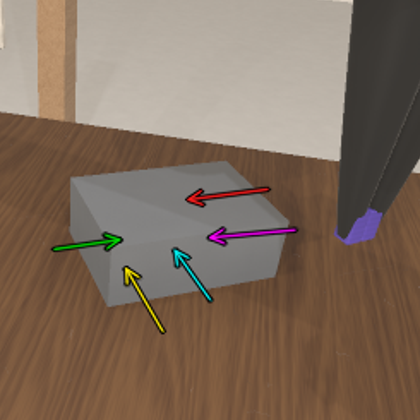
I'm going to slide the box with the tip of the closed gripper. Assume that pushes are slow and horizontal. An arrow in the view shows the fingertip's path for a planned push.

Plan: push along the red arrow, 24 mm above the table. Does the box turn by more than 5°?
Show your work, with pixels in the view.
The push goes from [268, 189] to [188, 199].
In the view, it goes mostly left.
The center of mass is at [172, 227]. Projected to the push's height, it's at [173, 217].
The push's line passes above the center of mass.
Pushing left, above the center of mass, turns it counterclockwise.
Answer: Yes.
